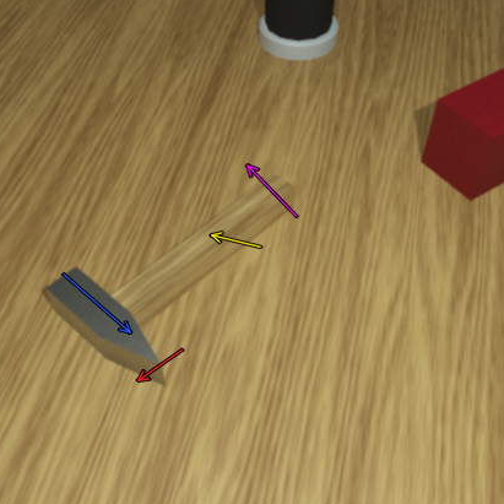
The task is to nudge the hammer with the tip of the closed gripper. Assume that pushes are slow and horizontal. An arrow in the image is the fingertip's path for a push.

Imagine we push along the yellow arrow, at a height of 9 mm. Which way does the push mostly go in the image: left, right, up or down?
left

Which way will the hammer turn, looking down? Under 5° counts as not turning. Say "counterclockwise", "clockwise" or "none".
counterclockwise
